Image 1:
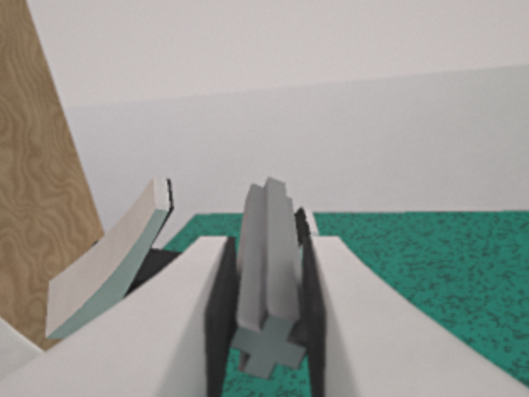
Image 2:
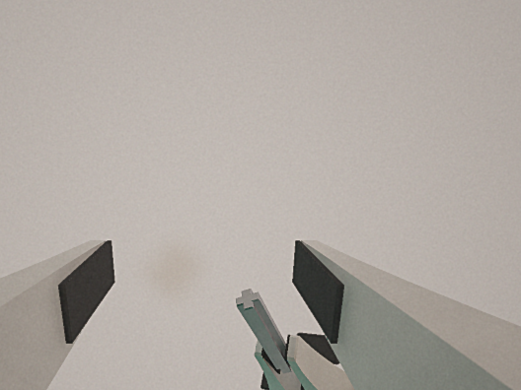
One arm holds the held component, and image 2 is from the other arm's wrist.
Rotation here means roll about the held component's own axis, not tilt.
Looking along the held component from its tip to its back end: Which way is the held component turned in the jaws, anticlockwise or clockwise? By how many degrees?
22 deg anticlockwise

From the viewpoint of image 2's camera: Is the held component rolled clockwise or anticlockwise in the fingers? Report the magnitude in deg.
22 deg anticlockwise

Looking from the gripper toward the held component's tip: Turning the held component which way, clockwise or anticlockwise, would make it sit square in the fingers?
anticlockwise
